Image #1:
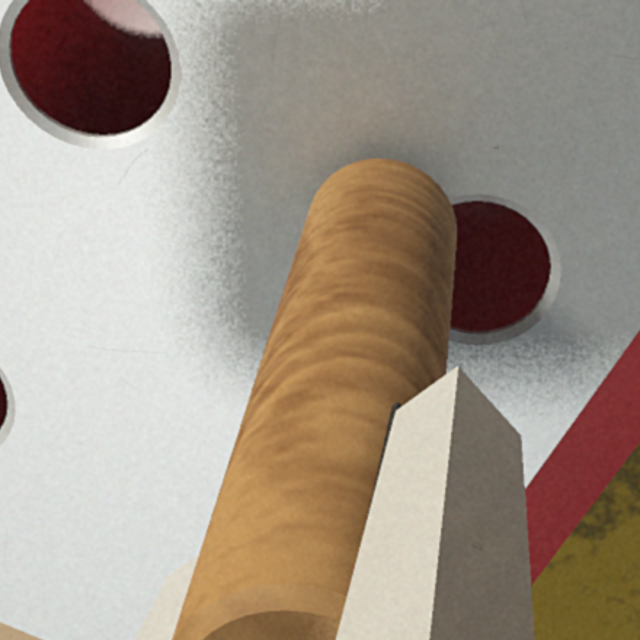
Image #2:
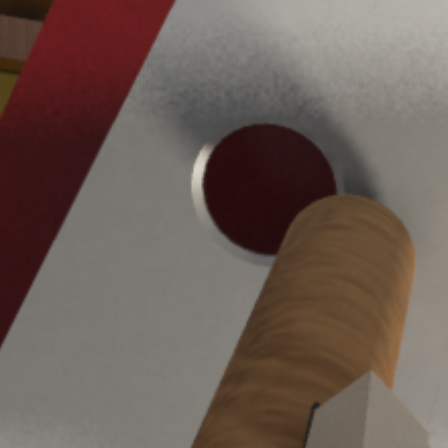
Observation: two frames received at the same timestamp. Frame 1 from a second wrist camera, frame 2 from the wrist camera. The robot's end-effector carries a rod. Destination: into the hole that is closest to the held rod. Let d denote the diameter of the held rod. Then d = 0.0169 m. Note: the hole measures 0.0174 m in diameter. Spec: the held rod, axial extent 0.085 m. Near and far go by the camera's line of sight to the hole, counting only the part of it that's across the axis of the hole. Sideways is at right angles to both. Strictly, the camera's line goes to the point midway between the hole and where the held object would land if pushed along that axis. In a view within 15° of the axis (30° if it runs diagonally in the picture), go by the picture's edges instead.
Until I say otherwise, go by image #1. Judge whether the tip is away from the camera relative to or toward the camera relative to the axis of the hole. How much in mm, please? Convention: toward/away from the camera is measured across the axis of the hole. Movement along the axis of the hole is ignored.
Toward, 5.9 mm
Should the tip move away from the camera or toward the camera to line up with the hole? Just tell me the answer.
Away
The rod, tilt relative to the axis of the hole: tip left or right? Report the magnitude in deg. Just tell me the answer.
Right, 1°
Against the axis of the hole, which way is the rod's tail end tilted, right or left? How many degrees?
Left, 1°
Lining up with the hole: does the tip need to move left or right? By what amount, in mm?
Right, 11.4 mm
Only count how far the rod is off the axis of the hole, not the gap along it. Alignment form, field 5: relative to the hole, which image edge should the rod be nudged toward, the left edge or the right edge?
Right edge
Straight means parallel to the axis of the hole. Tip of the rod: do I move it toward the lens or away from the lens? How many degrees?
Toward the lens, 3°
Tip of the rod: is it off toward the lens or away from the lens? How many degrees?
Away from the lens, 3°
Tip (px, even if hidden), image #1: [383, 226]
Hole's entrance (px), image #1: [477, 271]
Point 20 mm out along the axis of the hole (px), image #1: [476, 353]
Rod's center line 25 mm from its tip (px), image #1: [365, 317]
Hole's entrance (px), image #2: [268, 193]
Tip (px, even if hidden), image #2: [350, 255]
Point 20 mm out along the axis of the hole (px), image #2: [237, 241]
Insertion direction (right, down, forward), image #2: [0.06, -0.43, 0.90]
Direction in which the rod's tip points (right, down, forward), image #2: [0.05, -0.47, 0.88]
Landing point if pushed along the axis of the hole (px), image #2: [352, 248]
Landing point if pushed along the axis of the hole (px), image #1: [384, 216]
